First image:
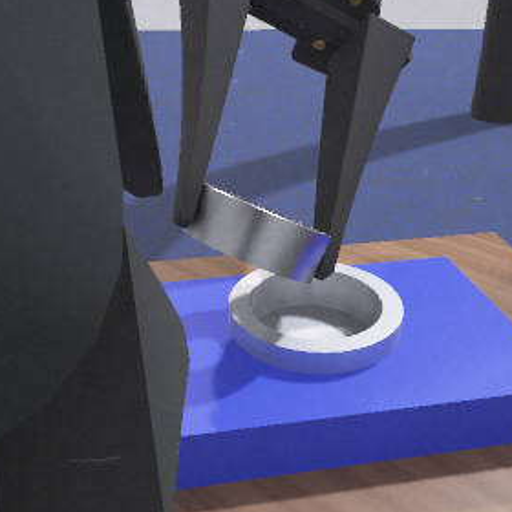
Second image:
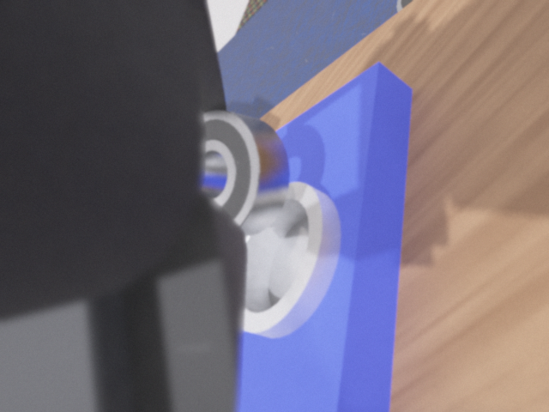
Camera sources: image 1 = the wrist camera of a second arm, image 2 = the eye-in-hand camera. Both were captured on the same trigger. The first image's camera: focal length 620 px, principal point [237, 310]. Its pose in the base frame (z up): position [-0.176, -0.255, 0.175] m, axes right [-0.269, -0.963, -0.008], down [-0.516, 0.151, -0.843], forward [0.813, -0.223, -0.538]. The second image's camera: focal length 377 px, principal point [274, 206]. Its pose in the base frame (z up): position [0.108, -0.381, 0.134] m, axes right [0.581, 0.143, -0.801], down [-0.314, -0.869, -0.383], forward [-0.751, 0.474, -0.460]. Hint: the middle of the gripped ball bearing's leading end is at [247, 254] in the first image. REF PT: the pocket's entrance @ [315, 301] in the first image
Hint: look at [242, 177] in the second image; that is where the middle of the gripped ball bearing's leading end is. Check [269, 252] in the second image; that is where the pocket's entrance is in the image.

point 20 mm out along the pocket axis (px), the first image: [318, 249]
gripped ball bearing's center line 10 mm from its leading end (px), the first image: [259, 226]
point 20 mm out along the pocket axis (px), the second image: [224, 234]
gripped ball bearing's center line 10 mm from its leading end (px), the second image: [223, 175]
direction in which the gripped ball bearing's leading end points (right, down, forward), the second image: [0.63, -0.01, 0.77]
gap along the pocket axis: 19.6 mm
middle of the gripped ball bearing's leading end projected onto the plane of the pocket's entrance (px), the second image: [283, 197]
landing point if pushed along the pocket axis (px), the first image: [247, 305]
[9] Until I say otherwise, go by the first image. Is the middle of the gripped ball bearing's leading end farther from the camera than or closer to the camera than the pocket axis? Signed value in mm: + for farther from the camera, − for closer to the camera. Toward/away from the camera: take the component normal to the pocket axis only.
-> -4.6
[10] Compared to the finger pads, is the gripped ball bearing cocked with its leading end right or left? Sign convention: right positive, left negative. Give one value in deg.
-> 0
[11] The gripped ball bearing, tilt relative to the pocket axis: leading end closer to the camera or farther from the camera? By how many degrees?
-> 23 degrees closer
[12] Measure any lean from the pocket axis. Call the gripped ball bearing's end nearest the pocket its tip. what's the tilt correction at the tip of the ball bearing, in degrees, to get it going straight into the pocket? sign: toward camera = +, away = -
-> -23°
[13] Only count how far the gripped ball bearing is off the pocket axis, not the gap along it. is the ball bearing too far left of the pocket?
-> yes
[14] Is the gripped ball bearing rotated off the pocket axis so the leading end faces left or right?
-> left
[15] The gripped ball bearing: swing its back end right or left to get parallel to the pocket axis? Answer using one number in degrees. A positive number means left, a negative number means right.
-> +21
